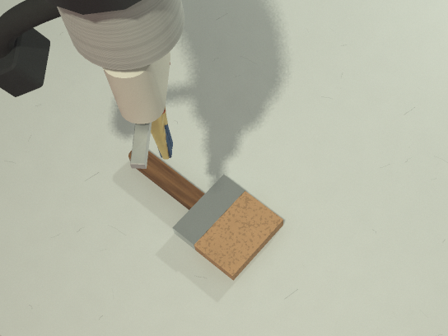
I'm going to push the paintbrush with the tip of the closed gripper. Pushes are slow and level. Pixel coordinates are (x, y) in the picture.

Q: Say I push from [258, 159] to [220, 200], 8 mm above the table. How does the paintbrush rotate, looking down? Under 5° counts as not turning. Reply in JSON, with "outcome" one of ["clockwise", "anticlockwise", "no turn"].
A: {"outcome": "no turn"}
